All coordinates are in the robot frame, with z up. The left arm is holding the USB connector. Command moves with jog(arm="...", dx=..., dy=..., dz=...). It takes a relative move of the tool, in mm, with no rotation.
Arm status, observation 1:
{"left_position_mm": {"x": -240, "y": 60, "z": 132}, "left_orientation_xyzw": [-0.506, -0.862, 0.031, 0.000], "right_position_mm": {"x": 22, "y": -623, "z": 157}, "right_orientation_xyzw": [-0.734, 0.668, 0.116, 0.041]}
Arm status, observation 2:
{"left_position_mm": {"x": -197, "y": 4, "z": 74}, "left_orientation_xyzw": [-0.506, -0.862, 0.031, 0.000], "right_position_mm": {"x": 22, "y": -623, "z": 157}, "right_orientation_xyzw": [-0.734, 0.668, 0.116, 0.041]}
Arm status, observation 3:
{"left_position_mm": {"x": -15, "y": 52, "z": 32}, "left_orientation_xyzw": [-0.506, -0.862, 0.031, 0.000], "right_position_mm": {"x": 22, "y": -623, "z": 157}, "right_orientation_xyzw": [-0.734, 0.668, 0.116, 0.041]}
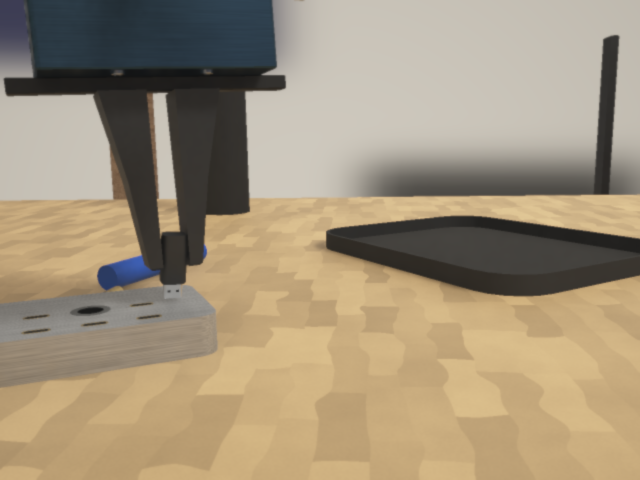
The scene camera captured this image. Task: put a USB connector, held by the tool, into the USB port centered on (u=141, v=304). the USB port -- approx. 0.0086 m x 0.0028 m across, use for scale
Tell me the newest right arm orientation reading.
[-0.734, 0.668, 0.116, 0.041]

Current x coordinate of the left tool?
-15

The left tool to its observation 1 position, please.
jog(arm="left", dx=-225, dy=8, dz=100)
